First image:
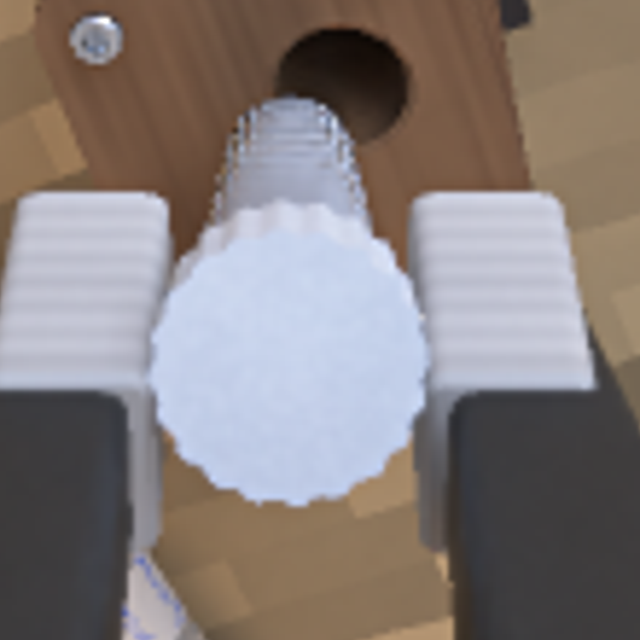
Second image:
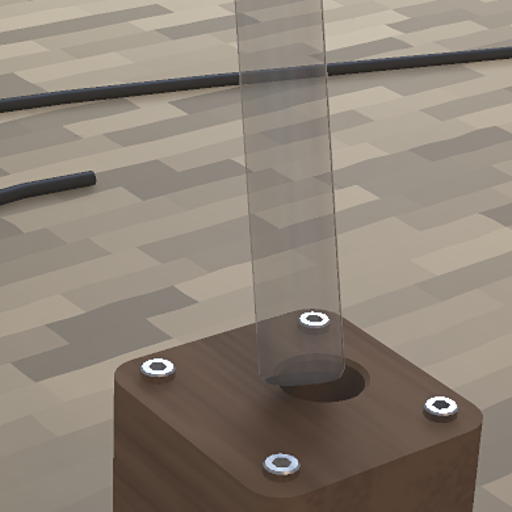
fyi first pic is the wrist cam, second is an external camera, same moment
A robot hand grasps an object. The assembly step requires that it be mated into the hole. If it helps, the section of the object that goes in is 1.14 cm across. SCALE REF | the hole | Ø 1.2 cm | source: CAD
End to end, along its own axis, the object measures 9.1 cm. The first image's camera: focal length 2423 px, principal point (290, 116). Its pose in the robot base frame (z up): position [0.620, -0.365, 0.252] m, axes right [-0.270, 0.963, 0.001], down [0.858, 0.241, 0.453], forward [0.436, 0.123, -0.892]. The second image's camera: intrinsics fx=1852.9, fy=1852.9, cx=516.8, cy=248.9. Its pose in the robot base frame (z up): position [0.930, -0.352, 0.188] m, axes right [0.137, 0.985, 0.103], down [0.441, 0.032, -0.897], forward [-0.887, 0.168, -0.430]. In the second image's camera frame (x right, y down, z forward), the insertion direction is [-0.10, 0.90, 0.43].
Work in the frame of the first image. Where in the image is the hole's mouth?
(340, 92)

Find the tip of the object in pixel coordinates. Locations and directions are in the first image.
(289, 160)

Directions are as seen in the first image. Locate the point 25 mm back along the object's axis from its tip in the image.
(289, 197)

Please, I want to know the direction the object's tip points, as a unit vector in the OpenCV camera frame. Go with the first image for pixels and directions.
[0.00, -0.10, 1.00]

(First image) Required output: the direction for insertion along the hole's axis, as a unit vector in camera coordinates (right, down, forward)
[0.00, -0.45, 0.89]

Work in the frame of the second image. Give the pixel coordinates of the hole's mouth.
(321, 377)

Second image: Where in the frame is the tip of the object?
(302, 378)

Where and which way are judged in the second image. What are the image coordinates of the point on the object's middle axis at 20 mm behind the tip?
(293, 228)

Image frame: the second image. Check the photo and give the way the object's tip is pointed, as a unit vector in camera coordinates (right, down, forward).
[0.05, 0.99, 0.11]

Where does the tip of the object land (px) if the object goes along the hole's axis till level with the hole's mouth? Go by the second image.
(301, 399)

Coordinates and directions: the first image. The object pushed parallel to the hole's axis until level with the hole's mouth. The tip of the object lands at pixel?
(289, 143)

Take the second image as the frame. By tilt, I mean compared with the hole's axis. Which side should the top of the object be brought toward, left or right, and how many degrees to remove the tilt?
Right, 7°

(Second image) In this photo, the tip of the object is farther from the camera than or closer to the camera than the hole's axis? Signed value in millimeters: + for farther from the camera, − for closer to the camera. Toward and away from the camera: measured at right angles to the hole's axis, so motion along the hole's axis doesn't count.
-6.3

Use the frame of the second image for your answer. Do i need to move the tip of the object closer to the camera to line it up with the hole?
No

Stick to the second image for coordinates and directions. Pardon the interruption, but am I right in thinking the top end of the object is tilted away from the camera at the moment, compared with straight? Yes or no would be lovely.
Yes

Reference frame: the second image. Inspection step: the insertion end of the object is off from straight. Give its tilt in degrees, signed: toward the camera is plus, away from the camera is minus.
20°

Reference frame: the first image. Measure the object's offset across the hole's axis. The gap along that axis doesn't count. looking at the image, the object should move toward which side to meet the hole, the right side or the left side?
the right side

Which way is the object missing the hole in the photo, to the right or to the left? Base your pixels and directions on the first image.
It's missing it to the left.

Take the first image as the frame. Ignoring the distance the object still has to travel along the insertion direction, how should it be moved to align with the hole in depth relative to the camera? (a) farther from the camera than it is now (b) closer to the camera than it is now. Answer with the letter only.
b

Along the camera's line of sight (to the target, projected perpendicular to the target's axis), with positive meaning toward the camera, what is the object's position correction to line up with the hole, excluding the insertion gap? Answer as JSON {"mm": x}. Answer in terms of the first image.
{"mm": 4.9}
